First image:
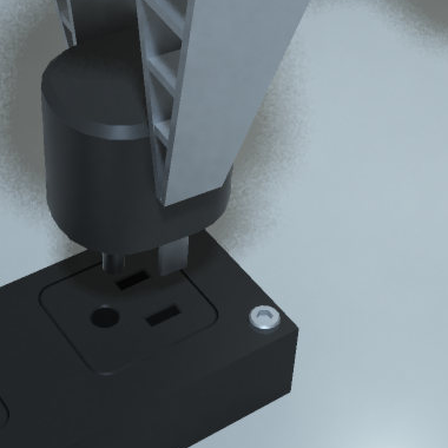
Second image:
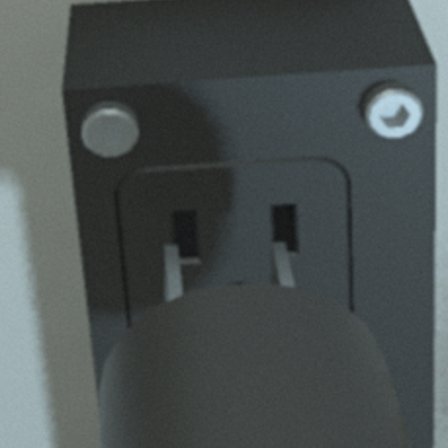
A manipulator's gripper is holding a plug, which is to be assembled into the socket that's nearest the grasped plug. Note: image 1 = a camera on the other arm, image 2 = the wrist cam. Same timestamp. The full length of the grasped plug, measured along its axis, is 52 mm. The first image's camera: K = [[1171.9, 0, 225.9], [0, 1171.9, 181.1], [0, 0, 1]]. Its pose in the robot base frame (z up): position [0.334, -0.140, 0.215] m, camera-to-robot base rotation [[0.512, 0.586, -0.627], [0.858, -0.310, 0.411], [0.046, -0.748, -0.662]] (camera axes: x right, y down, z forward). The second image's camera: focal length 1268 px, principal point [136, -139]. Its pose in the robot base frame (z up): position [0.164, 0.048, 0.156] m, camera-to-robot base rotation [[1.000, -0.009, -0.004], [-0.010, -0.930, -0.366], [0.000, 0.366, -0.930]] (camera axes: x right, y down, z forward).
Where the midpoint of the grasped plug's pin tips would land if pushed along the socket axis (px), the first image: [138, 292]
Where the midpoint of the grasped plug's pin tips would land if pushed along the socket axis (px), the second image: [217, 242]
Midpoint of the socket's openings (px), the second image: [237, 266]
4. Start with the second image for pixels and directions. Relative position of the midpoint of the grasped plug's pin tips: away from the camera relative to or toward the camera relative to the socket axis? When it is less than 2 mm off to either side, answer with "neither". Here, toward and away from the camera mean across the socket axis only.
Toward
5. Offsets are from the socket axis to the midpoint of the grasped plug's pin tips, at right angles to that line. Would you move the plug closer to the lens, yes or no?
No
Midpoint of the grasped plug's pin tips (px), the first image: [137, 259]
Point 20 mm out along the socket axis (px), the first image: [127, 240]
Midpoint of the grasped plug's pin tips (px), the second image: [222, 298]
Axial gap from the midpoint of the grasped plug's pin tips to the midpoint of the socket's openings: 10.5 mm
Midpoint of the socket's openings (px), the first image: [127, 305]
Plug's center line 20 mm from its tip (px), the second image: [241, 427]
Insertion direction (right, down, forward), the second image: [0.00, -0.37, 0.93]
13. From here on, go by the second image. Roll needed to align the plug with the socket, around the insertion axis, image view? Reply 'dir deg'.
ccw 5
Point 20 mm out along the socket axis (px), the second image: [249, 382]
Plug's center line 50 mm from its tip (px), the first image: [141, 78]
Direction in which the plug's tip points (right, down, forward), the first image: [-0.07, 0.72, 0.69]
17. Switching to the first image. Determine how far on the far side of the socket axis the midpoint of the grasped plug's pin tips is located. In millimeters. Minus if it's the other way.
4.1
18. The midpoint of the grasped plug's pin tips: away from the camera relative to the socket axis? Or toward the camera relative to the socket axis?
Away
